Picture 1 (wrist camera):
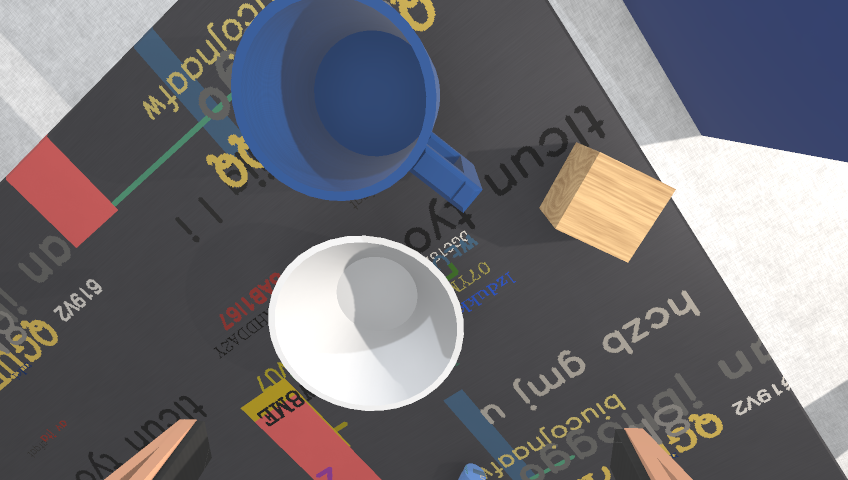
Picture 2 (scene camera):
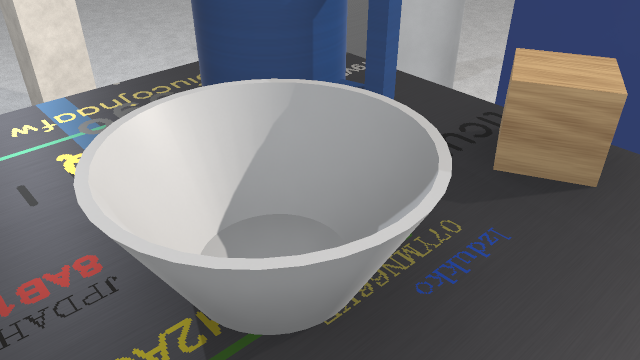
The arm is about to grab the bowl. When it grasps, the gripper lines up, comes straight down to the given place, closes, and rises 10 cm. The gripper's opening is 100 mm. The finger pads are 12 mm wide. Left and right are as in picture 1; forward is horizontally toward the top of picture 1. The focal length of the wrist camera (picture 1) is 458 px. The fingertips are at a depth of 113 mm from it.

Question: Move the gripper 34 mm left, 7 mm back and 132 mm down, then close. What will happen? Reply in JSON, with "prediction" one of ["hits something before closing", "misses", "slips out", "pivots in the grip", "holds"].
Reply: {"prediction": "holds"}
